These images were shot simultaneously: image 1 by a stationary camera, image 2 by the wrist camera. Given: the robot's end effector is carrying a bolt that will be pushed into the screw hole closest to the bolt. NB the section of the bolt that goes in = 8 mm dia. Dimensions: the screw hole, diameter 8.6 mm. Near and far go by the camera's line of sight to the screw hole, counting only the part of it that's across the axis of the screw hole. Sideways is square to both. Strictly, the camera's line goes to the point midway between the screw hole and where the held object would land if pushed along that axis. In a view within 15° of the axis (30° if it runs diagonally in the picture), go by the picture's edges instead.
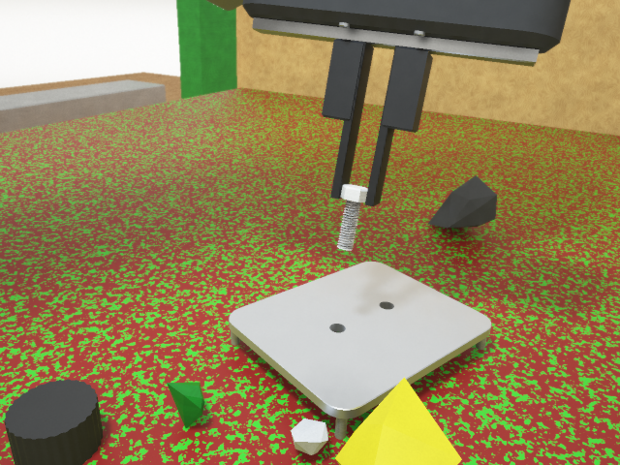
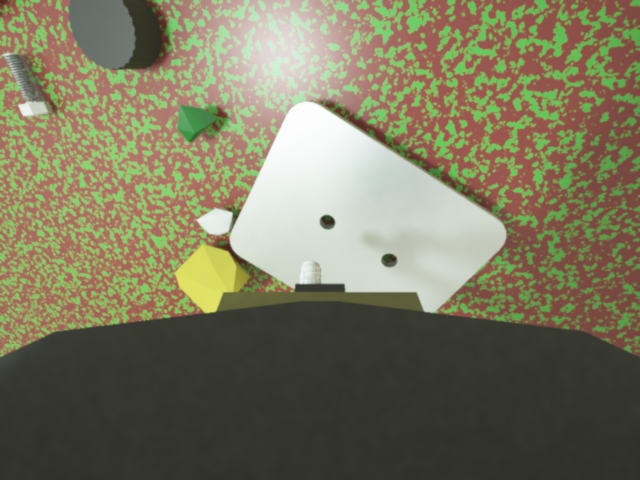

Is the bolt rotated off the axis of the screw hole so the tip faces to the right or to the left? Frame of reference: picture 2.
Left

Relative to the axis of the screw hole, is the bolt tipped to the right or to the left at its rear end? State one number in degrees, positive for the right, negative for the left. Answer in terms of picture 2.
+12.7

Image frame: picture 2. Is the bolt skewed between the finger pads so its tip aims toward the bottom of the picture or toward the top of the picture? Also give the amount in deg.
0.0 degrees
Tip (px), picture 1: [344, 248]
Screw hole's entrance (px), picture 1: [337, 328]
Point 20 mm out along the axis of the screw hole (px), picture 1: [340, 295]
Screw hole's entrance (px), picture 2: [327, 222]
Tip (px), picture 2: [311, 268]
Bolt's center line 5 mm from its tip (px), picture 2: [310, 275]
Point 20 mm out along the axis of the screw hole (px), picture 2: [318, 239]
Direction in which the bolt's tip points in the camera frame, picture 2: [0.00, -0.50, 0.87]
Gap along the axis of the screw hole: 45.3 mm
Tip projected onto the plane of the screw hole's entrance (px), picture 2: [332, 222]
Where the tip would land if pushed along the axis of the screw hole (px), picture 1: [338, 325]

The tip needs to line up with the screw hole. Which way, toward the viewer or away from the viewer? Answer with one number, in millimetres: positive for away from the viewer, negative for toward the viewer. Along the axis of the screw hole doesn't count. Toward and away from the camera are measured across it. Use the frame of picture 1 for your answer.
-2.6
